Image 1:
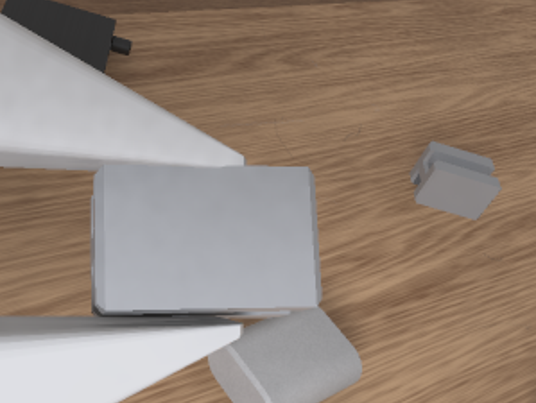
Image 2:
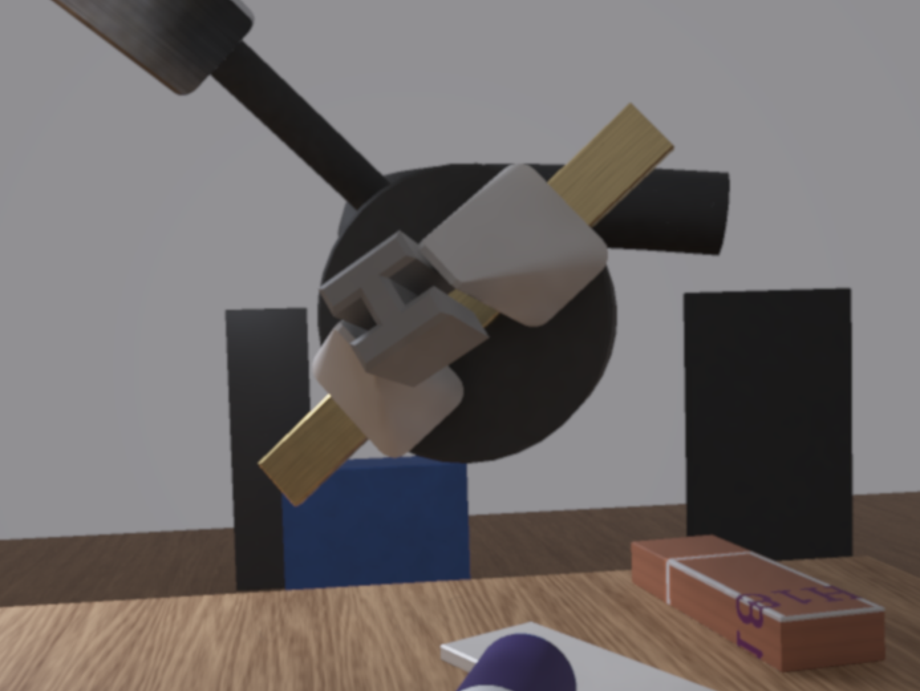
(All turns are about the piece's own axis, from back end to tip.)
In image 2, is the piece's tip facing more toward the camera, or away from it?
Toward

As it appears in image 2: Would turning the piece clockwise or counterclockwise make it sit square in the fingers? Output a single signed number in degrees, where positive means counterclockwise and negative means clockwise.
10
